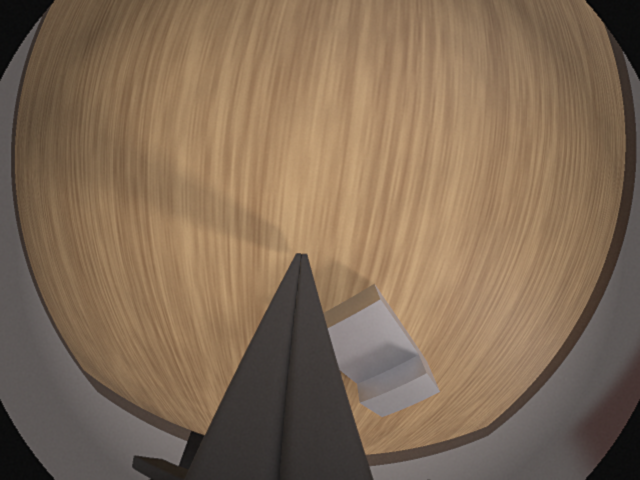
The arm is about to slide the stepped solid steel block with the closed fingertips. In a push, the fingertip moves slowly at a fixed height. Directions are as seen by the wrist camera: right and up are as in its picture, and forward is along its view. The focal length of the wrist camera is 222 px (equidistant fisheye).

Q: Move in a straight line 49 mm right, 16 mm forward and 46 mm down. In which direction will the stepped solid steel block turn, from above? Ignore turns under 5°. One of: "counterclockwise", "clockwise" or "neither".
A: clockwise
